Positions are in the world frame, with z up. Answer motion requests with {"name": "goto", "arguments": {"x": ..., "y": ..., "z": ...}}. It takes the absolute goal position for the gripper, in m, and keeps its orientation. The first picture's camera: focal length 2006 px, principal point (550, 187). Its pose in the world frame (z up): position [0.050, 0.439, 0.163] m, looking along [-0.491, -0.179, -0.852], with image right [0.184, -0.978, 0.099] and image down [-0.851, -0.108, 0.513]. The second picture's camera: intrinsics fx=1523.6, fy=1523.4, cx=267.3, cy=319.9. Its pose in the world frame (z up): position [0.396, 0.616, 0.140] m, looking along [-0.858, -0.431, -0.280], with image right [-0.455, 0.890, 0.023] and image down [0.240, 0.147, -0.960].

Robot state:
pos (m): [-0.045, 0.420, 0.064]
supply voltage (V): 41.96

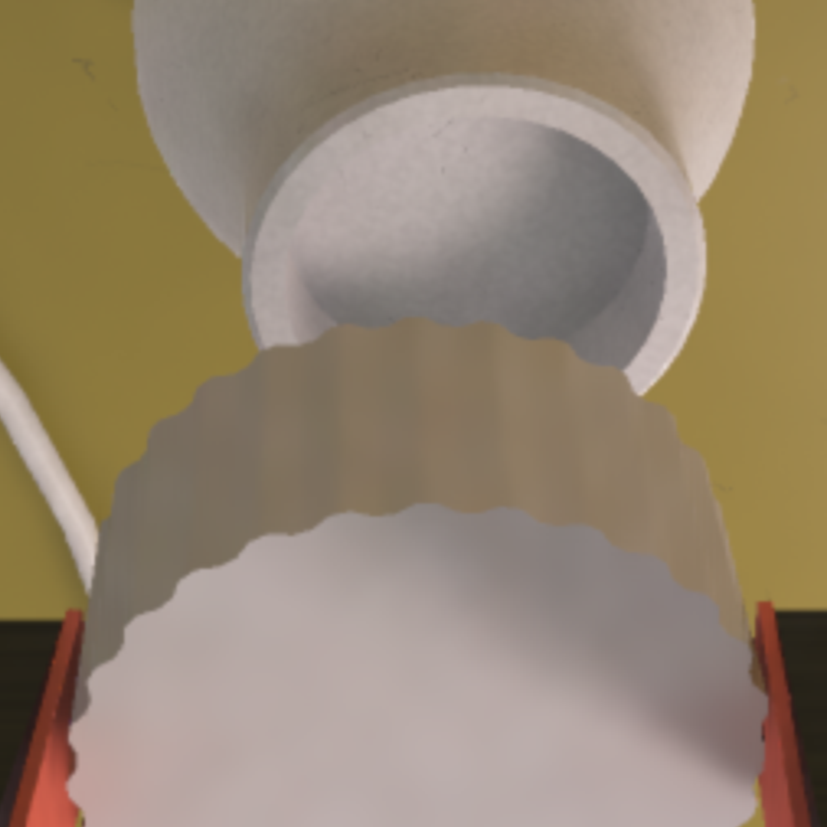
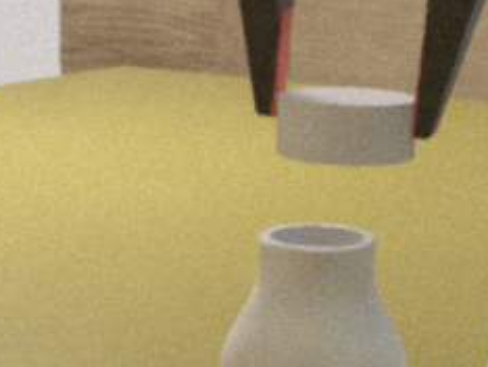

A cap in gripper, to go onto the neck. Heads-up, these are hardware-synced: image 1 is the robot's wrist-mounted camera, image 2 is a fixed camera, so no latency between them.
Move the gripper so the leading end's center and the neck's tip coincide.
{"name": "goto", "arguments": {"x": -0.037, "y": 0.415, "z": 0.038}}
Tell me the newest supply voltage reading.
41.96 V
